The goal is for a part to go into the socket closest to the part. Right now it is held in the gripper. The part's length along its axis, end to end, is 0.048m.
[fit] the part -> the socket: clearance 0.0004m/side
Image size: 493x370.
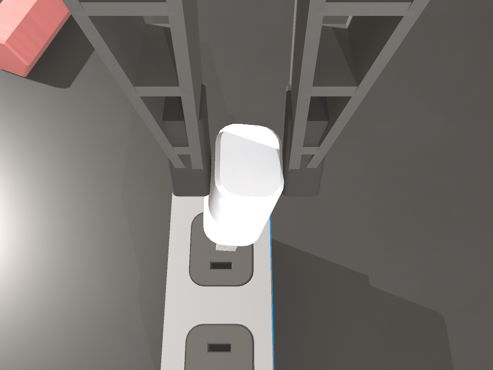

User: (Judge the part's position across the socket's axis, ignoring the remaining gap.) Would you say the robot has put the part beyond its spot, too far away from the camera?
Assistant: Yes
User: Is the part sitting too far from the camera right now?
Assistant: Yes
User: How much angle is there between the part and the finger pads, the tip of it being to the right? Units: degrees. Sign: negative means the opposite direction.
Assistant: -9
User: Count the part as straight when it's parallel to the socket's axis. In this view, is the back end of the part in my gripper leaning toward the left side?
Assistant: No
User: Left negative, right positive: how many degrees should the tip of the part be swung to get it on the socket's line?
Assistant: 9°
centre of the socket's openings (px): [221, 247]
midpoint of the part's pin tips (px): [225, 230]
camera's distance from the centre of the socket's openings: 19.6 cm
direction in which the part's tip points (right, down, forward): [-0.16, 0.45, 0.88]
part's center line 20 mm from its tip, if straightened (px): [223, 206]
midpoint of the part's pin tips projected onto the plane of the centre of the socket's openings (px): [227, 245]
